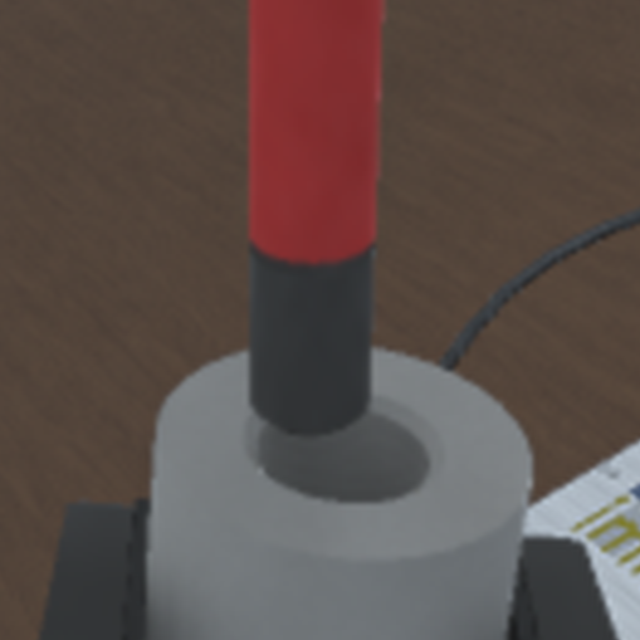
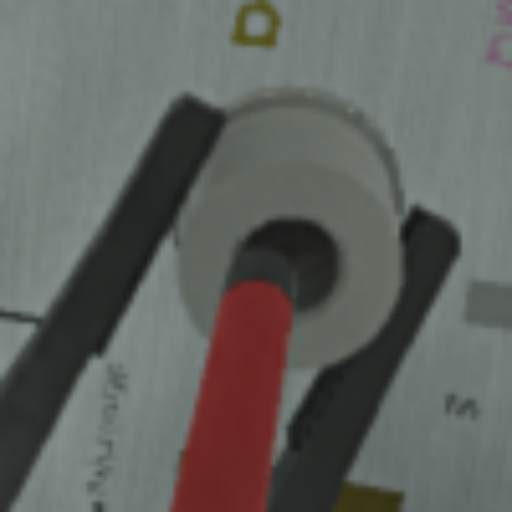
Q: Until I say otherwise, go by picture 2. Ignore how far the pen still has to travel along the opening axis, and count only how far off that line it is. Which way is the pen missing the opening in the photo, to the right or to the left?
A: It's missing it to the left.

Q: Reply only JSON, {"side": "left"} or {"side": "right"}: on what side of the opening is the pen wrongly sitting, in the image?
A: {"side": "left"}

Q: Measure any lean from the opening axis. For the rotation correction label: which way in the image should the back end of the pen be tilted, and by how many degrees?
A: Right, 3°

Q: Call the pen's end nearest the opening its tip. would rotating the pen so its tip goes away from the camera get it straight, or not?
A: no
